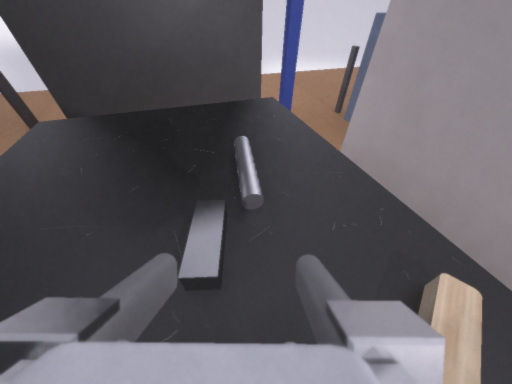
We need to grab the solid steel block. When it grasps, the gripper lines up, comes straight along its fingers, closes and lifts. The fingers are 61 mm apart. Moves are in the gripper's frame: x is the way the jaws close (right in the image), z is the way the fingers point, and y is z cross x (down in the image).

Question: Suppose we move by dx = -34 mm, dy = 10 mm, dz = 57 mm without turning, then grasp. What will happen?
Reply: It's held firmly, and lifts cleanly.

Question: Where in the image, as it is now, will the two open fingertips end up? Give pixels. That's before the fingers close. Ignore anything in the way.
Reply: (163, 252) and (238, 253)
